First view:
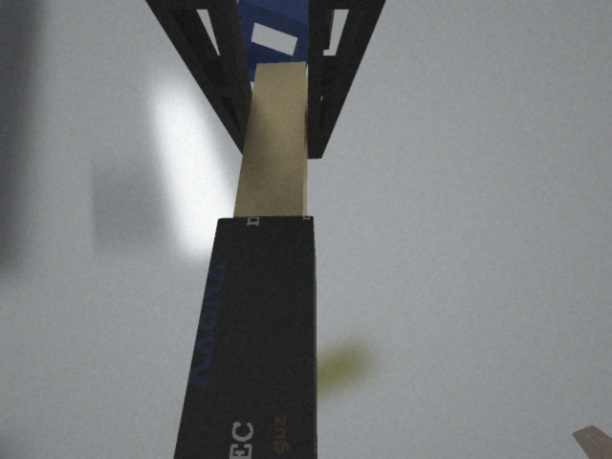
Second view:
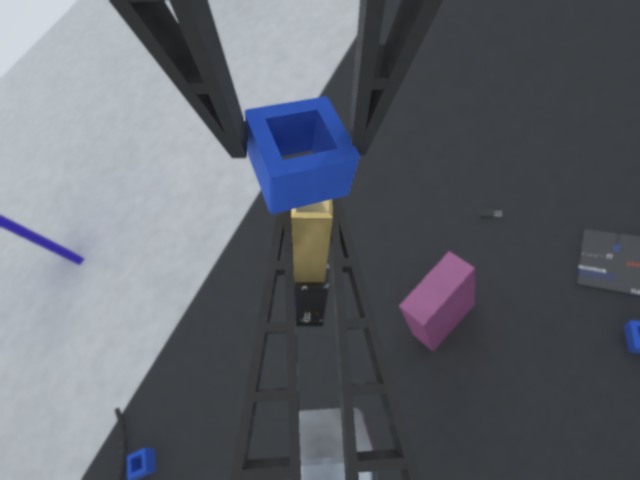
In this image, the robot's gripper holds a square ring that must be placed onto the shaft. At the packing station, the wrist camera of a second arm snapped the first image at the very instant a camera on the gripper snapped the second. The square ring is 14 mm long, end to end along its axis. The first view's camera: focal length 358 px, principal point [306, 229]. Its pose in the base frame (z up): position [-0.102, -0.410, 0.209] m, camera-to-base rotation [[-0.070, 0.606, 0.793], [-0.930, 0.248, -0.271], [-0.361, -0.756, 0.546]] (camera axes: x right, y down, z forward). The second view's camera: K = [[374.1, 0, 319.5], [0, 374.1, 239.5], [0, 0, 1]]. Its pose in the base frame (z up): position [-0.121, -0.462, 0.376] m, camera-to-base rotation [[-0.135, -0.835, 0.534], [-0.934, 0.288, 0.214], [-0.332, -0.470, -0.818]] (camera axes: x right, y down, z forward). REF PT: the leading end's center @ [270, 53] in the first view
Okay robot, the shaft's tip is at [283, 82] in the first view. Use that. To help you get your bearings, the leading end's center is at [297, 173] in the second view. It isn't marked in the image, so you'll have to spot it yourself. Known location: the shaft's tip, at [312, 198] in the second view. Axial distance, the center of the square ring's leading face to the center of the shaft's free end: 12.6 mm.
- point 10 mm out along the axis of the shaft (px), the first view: [285, 60]
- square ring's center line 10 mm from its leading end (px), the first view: [275, 35]
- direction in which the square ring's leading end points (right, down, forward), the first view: [-0.08, 0.82, -0.57]
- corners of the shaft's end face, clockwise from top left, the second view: [295, 185], [328, 185], [329, 212], [295, 212]
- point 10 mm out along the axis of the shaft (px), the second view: [313, 177]
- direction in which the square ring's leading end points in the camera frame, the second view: [-0.12, 0.50, 0.86]
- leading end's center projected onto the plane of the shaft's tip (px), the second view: [297, 200]
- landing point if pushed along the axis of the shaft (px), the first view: [267, 80]
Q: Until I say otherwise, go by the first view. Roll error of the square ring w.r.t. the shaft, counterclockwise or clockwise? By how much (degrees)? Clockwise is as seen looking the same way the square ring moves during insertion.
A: counterclockwise, 20 deg
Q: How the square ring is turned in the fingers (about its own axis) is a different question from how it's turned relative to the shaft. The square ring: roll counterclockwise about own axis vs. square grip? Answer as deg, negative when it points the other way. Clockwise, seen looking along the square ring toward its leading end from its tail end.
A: 20
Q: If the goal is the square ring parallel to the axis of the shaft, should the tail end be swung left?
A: yes
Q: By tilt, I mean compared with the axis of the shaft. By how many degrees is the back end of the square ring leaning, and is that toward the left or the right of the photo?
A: 4°, toward the right.
